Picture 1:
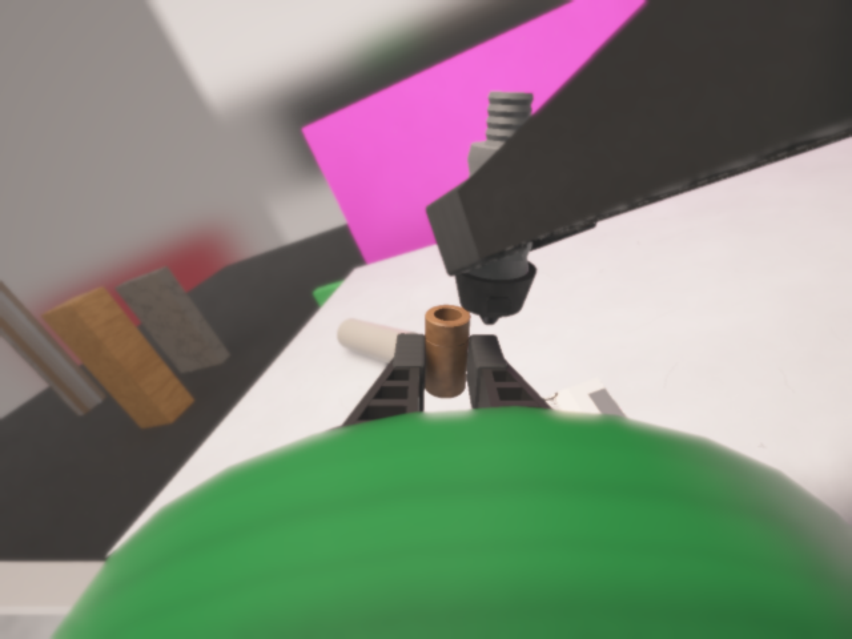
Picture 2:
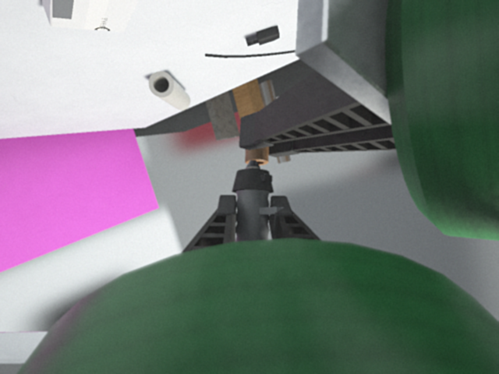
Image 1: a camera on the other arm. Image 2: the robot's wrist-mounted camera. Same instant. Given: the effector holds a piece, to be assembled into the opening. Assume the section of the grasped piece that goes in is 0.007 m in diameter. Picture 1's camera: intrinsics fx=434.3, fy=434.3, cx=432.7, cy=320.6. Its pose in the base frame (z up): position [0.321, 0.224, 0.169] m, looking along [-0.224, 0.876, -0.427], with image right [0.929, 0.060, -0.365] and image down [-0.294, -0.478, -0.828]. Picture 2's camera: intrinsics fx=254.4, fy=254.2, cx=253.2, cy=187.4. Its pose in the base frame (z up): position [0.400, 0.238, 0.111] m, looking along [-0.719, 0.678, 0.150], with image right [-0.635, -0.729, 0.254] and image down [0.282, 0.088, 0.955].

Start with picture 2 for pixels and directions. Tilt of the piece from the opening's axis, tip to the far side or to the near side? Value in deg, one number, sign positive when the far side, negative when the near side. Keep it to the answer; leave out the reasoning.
0
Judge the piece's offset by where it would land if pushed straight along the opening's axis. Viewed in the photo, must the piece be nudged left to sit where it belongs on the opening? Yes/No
No
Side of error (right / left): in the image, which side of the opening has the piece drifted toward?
Left
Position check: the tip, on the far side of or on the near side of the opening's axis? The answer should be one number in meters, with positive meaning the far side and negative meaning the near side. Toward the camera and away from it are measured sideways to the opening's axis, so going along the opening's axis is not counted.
-0.013
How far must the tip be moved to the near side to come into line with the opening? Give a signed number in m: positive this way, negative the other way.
-0.013
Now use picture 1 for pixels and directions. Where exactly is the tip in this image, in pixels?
(489, 322)
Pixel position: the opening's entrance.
(447, 314)
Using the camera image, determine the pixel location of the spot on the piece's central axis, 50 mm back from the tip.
(510, 97)
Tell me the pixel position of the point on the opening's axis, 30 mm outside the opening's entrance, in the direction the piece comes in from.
(453, 200)
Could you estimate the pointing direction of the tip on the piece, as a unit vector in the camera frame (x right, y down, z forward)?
[-0.02, 0.88, 0.48]
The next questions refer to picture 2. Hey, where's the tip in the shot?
(253, 160)
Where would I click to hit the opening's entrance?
(256, 163)
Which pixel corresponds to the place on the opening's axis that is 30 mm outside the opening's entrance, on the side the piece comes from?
(256, 220)
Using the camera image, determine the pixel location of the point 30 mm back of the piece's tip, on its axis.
(252, 224)
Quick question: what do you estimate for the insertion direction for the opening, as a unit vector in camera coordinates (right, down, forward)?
[0.01, -0.99, 0.14]
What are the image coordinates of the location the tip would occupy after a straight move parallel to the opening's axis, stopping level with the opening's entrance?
(253, 156)
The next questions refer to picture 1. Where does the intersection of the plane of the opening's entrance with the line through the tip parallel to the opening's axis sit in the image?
(488, 329)
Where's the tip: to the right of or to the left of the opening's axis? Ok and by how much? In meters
Right, 0.011 m
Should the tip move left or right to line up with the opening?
Left
